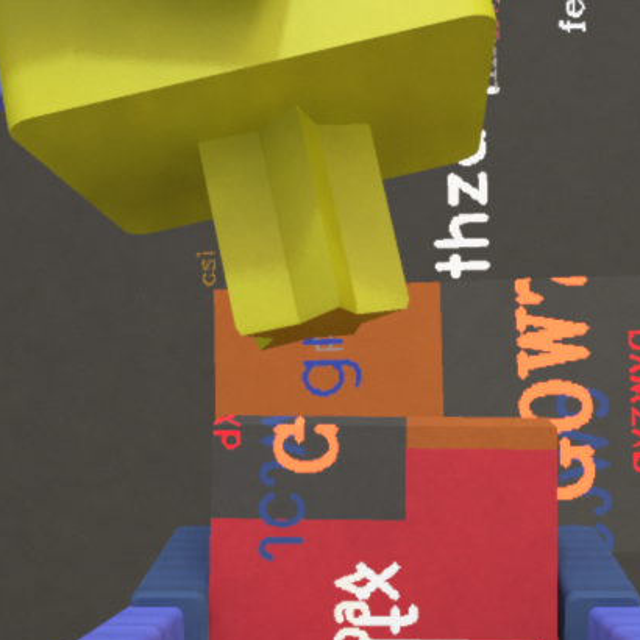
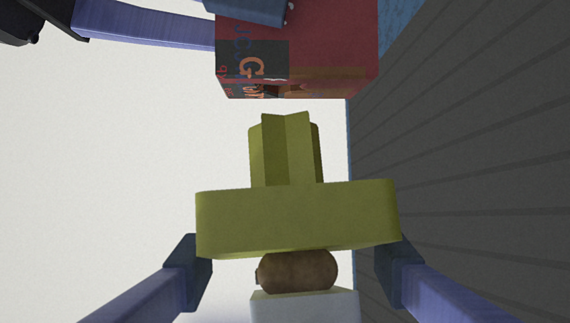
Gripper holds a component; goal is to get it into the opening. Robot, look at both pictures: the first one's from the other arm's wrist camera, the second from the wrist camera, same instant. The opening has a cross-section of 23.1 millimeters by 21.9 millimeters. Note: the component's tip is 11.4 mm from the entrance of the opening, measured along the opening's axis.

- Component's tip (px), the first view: (320, 327)
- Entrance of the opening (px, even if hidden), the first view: (392, 418)
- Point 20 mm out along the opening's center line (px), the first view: (393, 259)
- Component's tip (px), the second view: (283, 122)
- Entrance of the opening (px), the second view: (279, 90)
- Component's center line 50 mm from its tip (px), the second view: (297, 293)
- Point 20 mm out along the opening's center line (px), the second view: (280, 151)
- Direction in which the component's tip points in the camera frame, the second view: [-0.08, -0.97, 0.24]
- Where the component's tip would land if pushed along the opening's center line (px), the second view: (283, 84)
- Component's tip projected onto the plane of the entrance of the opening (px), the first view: (319, 418)
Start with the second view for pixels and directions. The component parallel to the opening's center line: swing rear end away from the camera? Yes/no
Yes
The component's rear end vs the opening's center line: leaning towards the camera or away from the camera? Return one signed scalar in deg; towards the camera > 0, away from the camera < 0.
13
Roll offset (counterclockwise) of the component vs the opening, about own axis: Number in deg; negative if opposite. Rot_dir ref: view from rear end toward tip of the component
0
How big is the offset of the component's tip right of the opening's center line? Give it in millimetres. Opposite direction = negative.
1.1
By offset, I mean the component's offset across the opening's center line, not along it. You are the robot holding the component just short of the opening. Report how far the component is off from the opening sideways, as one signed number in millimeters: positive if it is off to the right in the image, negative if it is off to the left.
+1.1 mm
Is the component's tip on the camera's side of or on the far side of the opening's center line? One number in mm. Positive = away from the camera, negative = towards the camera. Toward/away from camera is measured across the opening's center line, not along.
-9.1
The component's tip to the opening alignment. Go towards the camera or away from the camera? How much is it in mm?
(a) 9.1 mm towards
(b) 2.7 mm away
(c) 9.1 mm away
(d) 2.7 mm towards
c
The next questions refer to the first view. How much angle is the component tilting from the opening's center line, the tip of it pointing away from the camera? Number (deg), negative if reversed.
-4
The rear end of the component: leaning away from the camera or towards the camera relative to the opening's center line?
Away
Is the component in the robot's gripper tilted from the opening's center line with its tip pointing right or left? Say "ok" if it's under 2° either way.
Right
